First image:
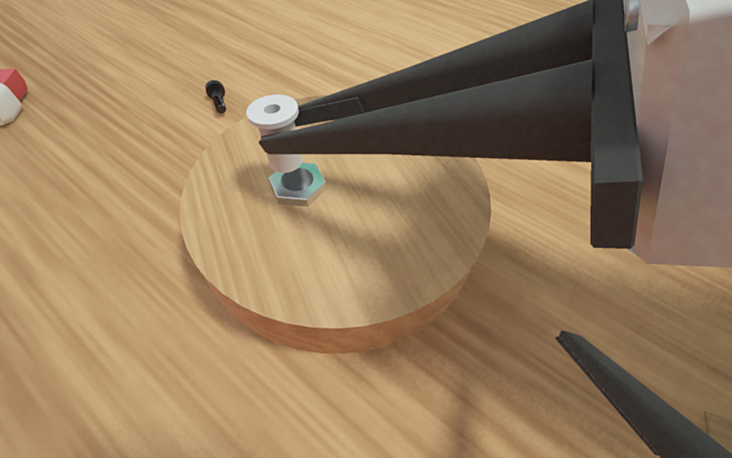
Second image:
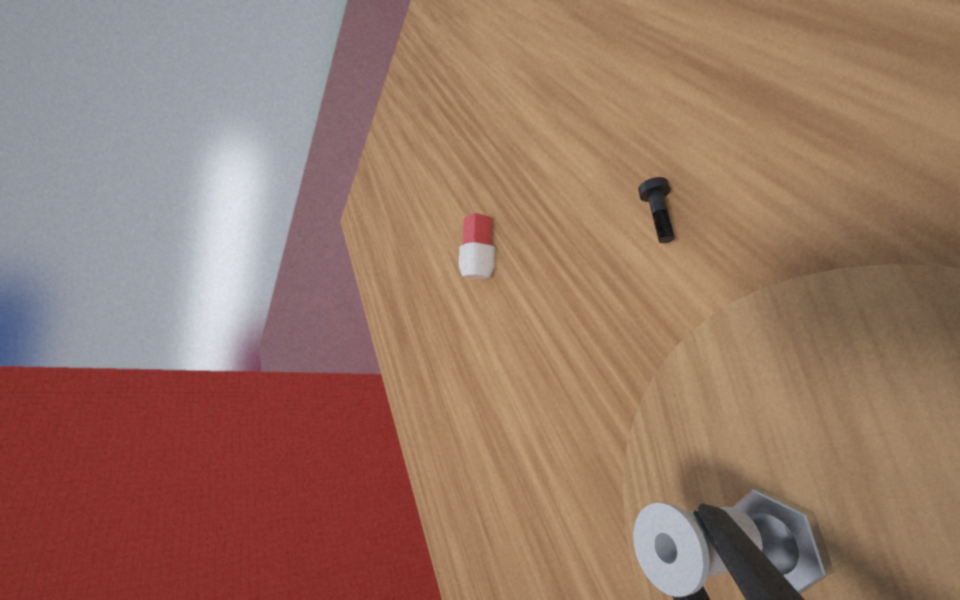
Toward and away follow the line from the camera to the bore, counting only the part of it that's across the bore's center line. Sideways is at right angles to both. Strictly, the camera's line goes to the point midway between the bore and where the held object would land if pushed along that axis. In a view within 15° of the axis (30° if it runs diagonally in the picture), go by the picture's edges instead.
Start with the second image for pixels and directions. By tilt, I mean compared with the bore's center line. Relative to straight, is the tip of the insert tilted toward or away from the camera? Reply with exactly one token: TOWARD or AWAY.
TOWARD
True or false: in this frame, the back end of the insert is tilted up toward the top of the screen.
True
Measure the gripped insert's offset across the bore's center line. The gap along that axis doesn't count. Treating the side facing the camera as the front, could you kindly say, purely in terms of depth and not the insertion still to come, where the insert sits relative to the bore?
Behind it
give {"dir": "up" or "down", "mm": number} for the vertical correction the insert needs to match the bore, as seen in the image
{"dir": "down", "mm": 3}
